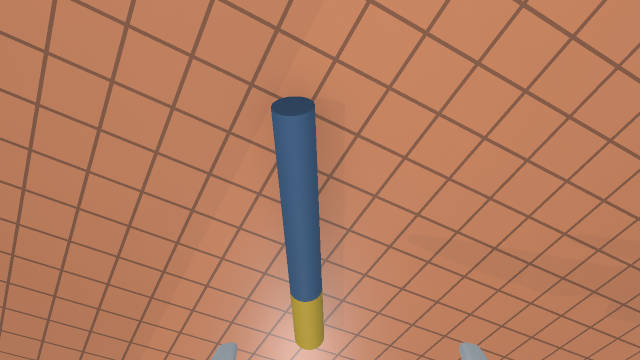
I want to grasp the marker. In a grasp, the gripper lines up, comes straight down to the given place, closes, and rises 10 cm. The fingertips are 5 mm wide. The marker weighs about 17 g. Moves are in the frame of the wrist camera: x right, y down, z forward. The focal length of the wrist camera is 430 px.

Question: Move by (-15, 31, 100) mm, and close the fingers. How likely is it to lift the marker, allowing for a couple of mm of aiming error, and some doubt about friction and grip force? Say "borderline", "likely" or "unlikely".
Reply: likely

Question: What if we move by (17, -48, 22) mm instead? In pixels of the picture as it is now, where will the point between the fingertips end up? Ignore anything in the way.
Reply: (390, 191)

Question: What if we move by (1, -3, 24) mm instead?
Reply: (345, 313)

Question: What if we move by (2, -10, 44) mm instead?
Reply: (346, 280)
